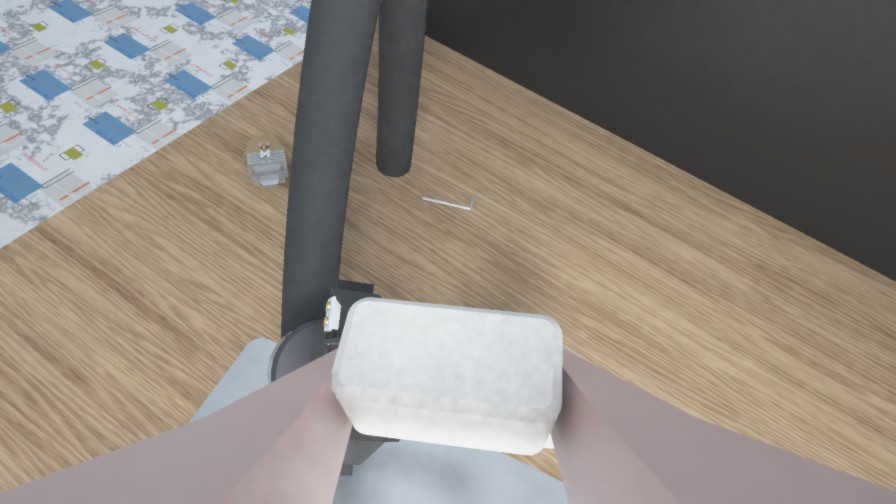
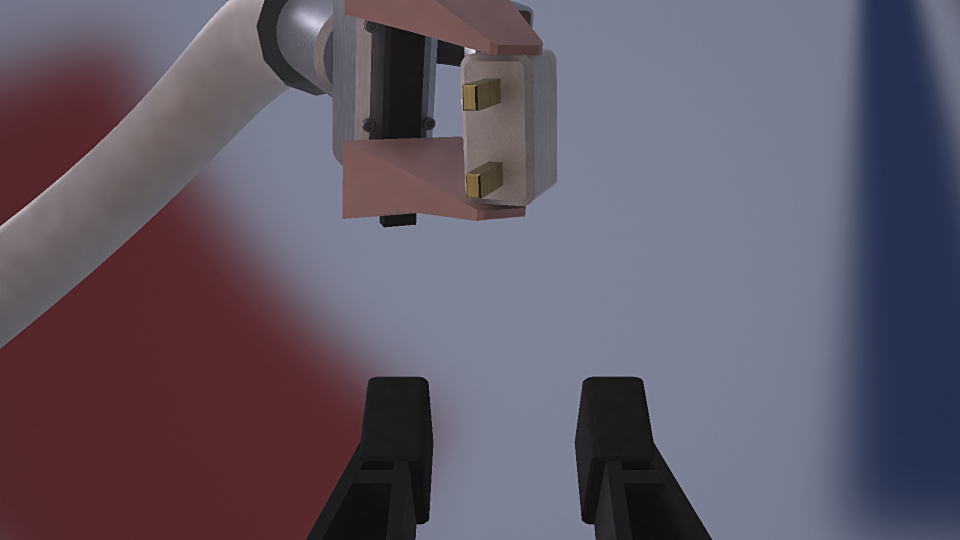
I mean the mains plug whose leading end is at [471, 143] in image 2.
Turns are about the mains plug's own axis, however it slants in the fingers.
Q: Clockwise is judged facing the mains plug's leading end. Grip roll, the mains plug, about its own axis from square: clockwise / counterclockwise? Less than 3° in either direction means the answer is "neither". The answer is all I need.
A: counterclockwise

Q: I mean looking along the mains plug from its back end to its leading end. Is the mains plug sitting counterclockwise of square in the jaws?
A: no

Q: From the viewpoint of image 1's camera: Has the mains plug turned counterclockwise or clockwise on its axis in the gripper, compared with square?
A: clockwise

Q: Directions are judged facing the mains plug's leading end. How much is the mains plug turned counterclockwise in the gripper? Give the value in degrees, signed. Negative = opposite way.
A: +8

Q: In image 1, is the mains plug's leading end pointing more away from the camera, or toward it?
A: away
